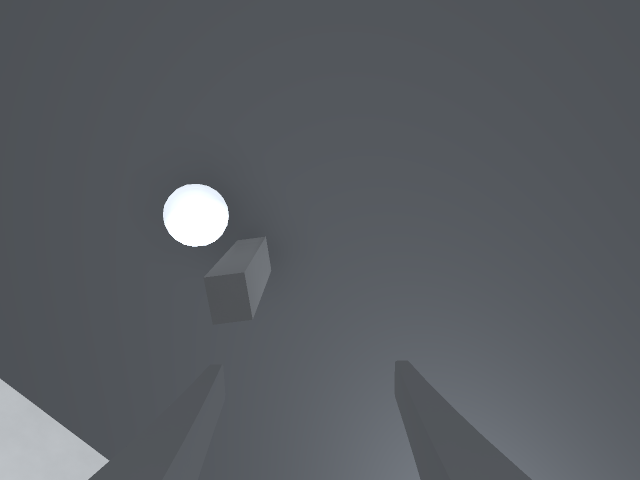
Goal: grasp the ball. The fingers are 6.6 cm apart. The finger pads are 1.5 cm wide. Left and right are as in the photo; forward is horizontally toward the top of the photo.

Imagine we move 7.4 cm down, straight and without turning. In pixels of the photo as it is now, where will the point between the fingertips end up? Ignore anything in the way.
(311, 307)

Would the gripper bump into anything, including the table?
Yes
